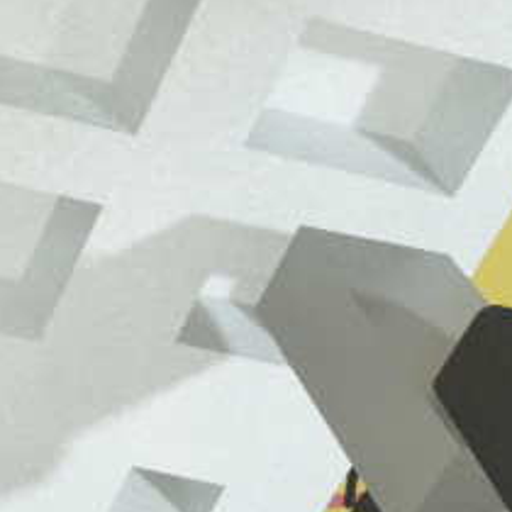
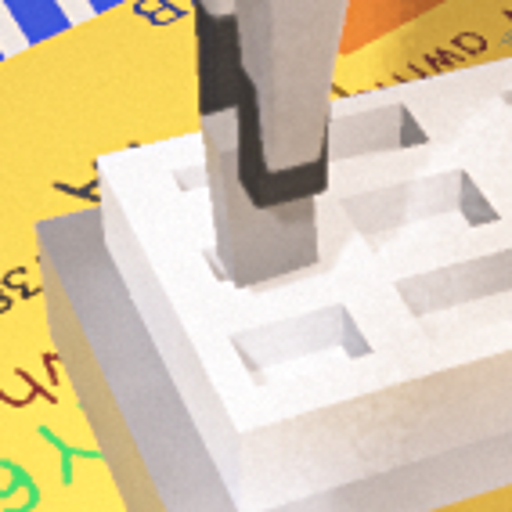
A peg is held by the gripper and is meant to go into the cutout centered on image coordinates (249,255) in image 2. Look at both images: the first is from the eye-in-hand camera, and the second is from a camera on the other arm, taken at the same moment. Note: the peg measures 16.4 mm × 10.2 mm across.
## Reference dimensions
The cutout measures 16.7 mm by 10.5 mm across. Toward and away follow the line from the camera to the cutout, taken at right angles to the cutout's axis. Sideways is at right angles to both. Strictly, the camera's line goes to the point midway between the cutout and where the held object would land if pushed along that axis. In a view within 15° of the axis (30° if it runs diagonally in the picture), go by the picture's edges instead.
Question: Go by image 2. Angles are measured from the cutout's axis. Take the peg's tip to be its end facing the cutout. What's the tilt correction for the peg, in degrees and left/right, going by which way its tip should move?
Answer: 3° left
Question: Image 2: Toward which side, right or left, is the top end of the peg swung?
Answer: left
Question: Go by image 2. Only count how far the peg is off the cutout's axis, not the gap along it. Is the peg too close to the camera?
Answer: Yes.
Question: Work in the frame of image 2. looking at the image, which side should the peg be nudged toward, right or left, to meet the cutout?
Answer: left
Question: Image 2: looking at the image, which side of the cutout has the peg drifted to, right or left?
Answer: right
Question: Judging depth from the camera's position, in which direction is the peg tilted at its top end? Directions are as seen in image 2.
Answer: Toward the camera's position
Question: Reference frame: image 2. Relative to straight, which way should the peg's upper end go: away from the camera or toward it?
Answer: Its upper end should go away from the camera.
